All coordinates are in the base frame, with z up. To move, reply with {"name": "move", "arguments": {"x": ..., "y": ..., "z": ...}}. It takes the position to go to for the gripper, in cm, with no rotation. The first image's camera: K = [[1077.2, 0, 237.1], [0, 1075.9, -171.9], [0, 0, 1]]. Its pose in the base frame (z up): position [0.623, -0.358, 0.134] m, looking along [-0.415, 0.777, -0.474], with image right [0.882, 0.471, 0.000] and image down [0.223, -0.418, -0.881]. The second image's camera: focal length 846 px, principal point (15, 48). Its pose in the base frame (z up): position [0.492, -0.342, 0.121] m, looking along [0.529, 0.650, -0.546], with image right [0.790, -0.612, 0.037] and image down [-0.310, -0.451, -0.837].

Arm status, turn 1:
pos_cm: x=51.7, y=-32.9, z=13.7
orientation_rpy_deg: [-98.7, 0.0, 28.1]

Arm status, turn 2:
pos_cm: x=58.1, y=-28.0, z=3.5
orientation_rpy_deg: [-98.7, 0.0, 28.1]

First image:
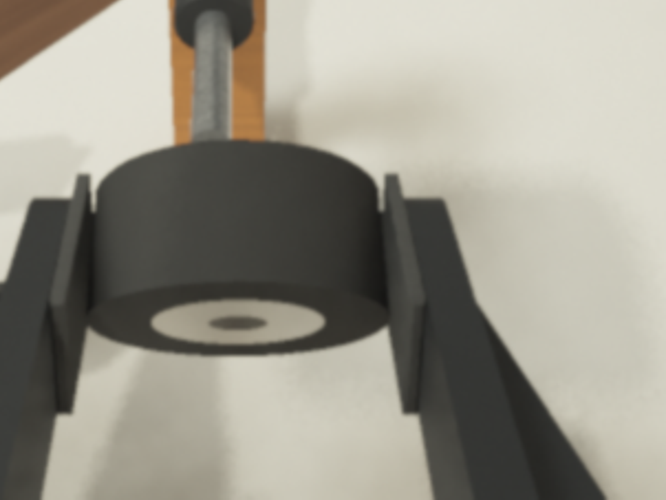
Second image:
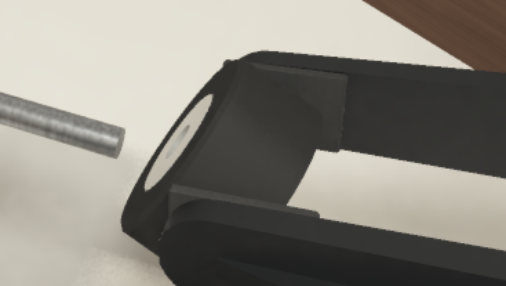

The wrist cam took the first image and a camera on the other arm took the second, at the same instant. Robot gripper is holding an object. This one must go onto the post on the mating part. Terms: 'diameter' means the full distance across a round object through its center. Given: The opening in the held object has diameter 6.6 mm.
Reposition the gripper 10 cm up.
{"name": "move", "arguments": {"x": 58.1, "y": -28.0, "z": 13.5}}
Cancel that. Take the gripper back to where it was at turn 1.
{"name": "move", "arguments": {"x": 51.7, "y": -32.9, "z": 13.7}}
